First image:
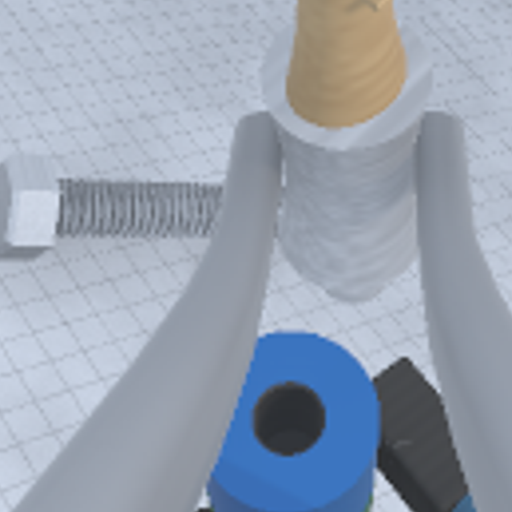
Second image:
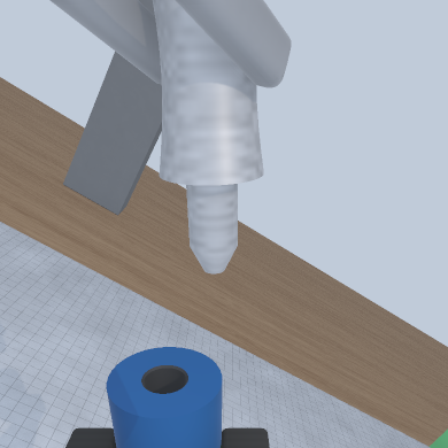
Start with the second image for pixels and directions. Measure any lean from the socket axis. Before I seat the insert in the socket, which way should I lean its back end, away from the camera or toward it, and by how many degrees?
Toward the camera, by 2 degrees.
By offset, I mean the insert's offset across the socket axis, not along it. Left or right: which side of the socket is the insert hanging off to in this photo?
right
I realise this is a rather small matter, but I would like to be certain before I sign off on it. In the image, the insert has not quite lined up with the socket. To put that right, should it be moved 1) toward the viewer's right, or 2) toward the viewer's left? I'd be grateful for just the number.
2
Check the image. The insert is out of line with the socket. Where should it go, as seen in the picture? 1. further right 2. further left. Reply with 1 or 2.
2
